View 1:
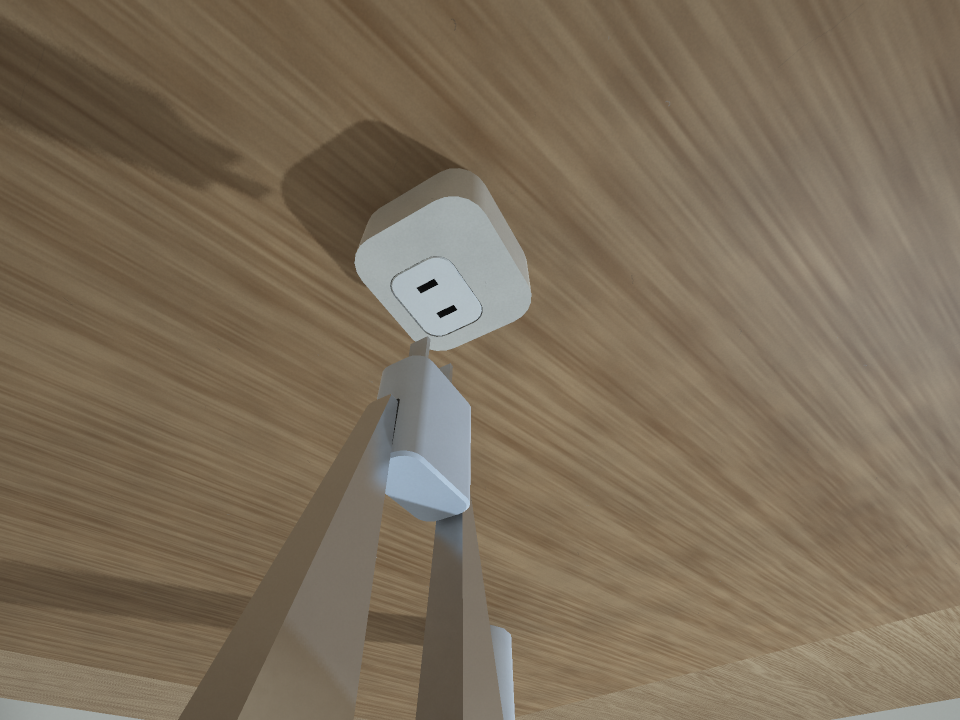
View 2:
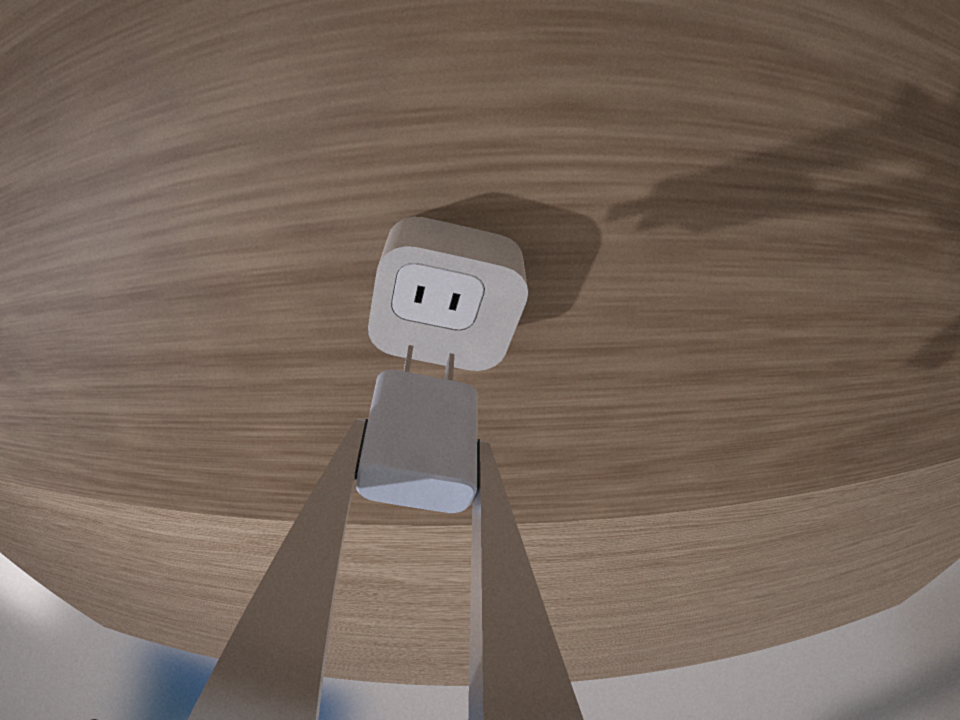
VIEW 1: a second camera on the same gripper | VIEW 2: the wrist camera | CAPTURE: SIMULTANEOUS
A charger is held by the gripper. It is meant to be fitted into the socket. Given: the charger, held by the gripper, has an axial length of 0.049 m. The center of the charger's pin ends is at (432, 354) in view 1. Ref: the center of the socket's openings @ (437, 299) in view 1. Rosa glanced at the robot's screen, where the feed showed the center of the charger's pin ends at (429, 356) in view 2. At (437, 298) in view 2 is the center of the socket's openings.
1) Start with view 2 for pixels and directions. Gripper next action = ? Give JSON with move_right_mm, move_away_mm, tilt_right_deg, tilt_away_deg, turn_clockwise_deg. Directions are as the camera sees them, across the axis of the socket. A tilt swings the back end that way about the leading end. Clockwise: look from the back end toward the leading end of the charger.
{"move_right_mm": 0.1, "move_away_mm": -0.5, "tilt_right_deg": 0, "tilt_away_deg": 0, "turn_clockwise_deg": 0}
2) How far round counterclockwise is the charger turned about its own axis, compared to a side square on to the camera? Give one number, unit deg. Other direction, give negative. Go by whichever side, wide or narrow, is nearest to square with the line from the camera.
-6
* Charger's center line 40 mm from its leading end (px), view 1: (421, 460)
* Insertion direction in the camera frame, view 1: [0.00, -0.67, 0.74]
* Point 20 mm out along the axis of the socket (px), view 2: (432, 333)
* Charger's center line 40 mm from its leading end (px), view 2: (418, 462)
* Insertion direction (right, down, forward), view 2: [0.00, -0.67, 0.74]
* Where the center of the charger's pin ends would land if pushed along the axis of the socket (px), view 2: (436, 299)
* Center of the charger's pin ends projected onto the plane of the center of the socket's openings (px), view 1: (438, 298)
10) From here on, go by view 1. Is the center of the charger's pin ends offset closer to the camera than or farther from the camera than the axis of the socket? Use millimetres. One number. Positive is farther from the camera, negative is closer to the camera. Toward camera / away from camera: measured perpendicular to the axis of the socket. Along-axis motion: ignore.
-0.3
